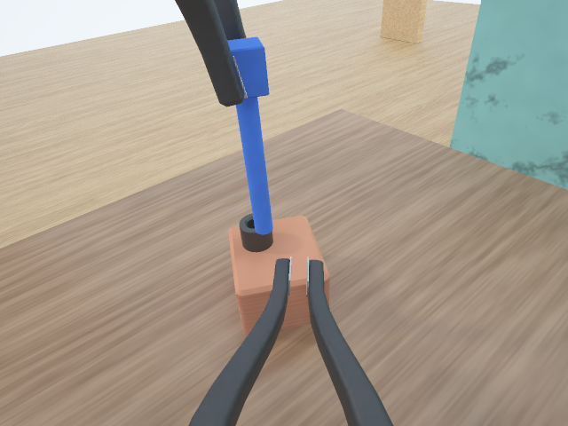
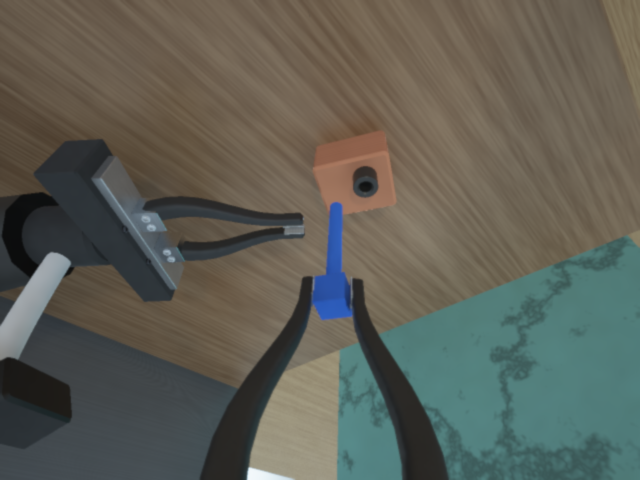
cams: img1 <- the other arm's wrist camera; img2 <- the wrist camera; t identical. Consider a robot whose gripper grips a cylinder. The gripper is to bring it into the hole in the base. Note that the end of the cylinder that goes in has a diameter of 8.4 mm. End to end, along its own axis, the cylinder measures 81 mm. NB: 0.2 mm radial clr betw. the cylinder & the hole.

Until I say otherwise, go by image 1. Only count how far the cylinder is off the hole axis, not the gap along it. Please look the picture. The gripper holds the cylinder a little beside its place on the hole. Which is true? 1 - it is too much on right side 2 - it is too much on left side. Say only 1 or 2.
1

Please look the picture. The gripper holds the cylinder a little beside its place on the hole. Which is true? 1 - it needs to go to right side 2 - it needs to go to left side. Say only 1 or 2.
2

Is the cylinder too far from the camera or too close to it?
Too close to the camera, by 20.5 mm.

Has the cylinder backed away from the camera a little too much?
No
